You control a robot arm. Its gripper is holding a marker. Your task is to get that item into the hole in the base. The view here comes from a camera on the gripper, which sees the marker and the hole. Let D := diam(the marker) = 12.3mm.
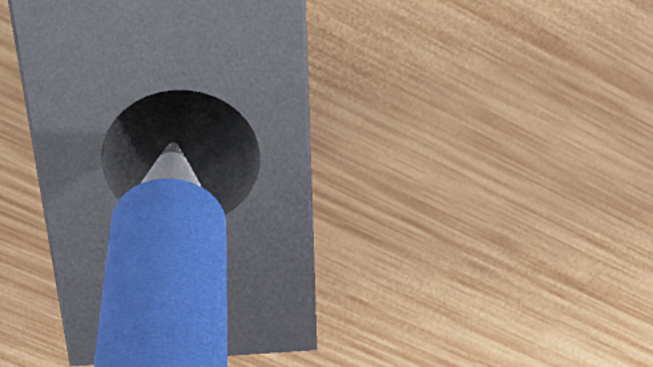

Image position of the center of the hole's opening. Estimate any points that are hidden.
(181, 160)
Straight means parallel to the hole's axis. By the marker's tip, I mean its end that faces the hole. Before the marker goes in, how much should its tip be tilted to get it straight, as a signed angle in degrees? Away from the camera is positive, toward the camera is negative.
+3°
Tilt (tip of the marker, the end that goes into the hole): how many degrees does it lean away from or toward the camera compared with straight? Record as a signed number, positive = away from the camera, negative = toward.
-3°
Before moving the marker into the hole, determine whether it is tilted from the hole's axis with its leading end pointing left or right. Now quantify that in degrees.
Right, 1°
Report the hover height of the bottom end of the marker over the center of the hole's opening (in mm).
3 mm
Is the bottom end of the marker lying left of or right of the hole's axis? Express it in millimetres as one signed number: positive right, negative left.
-1
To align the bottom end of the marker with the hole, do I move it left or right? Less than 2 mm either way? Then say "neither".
neither
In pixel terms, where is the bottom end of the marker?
(173, 147)
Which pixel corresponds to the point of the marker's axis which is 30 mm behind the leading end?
(163, 315)
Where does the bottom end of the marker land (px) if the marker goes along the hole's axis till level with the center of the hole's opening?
(173, 134)
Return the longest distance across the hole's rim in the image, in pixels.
159 px
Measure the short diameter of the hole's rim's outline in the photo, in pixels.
136 px
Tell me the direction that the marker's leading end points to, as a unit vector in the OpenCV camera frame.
[-0.03, -0.57, 0.82]
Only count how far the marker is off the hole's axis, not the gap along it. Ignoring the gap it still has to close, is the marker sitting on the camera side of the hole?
Yes
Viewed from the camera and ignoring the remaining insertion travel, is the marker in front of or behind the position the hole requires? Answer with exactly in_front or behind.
in_front
